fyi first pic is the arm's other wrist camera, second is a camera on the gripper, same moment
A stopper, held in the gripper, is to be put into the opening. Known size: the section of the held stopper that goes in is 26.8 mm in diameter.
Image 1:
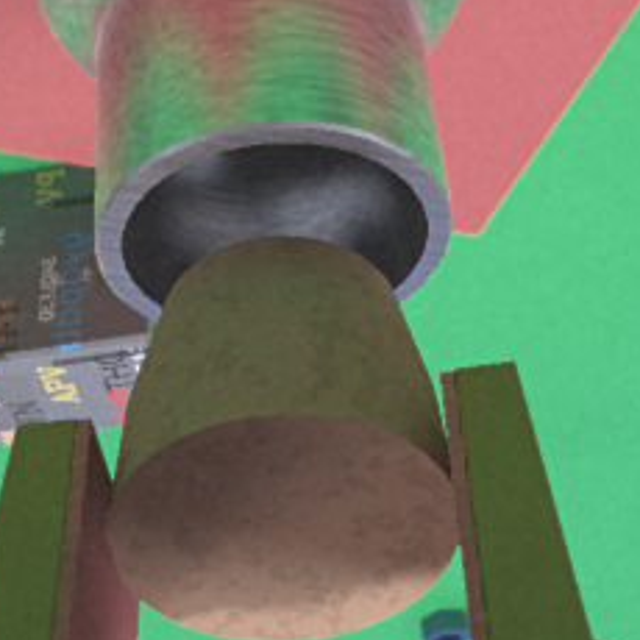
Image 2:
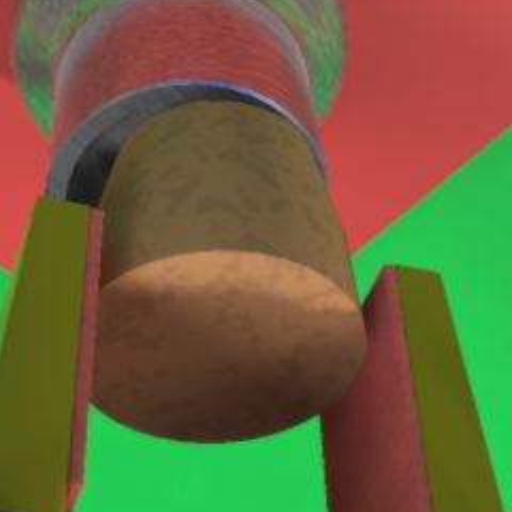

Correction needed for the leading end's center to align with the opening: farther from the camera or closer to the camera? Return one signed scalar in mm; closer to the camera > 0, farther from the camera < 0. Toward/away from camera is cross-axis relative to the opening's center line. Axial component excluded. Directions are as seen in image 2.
-6.3
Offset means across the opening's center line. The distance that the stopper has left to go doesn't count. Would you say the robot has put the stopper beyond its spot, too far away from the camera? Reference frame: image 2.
No
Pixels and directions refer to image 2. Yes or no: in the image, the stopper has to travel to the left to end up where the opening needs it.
Yes
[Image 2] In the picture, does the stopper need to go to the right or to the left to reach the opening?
It needs to go to the left.
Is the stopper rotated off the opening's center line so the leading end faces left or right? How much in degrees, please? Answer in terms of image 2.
Right, 2°
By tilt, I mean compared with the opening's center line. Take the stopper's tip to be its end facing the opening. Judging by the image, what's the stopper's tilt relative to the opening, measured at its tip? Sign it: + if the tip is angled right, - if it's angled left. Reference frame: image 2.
2°
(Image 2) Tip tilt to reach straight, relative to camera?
11° away from the camera.
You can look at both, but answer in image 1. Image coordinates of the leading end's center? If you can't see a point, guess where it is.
(282, 324)
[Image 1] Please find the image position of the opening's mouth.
(276, 244)
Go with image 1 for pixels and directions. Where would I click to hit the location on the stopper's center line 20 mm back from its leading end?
(284, 496)
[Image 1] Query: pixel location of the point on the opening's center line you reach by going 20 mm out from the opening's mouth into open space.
(291, 436)
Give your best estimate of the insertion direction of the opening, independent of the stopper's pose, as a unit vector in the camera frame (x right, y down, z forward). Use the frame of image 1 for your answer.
[-0.12, -0.75, 0.65]
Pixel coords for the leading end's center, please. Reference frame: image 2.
(215, 176)
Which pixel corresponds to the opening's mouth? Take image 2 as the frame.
(189, 205)
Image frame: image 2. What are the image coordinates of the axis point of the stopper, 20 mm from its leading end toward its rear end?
(217, 320)
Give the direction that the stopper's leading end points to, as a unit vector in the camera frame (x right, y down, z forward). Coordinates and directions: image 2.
[-0.08, -0.62, 0.78]
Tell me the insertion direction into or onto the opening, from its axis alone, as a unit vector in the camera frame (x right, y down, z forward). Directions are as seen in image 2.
[-0.12, -0.46, 0.88]
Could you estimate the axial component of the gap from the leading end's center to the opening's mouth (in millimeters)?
3.9 mm
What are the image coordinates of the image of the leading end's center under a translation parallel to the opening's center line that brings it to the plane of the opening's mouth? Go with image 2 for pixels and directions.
(213, 156)
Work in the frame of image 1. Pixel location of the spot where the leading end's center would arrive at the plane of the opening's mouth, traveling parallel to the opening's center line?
(279, 290)
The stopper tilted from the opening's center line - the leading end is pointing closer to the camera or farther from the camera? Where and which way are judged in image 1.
Farther
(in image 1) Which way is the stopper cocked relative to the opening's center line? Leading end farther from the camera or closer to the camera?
Farther
